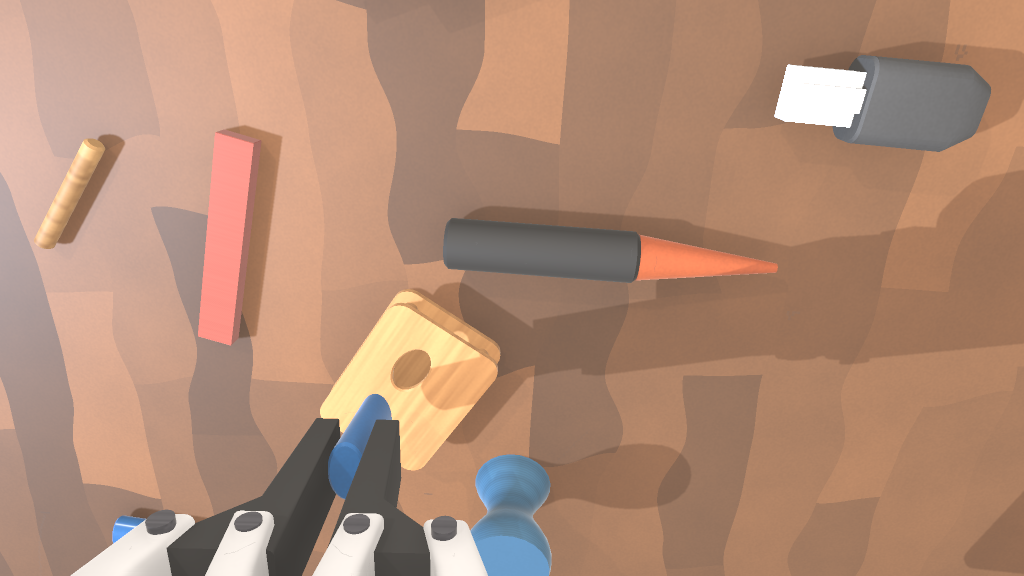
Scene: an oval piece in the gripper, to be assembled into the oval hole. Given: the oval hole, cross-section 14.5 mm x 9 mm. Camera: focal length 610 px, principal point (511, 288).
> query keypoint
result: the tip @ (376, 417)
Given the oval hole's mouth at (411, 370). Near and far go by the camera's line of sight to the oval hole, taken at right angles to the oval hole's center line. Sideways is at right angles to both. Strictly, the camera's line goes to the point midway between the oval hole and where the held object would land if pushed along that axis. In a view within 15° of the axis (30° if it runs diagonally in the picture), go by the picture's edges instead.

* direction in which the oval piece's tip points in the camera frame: [0.02, -0.22, 0.98]
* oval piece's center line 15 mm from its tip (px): (361, 443)
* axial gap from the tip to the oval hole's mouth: 10.6 mm
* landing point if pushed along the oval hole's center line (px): (386, 395)

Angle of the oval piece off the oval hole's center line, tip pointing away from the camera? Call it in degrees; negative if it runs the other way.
11

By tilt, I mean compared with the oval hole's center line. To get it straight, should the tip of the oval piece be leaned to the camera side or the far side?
Lean it 11° to the camera side.

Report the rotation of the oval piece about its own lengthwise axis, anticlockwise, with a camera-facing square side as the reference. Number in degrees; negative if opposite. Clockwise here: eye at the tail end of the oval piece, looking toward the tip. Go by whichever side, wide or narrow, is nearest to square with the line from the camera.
28

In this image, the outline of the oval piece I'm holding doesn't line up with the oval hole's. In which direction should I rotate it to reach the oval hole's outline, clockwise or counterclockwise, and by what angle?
Clockwise, 34°.

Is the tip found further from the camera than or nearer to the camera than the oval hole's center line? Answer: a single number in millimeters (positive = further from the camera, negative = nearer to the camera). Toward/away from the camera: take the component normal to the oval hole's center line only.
10.6

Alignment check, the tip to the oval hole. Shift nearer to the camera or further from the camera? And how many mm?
10.6 mm nearer
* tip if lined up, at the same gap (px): (402, 392)
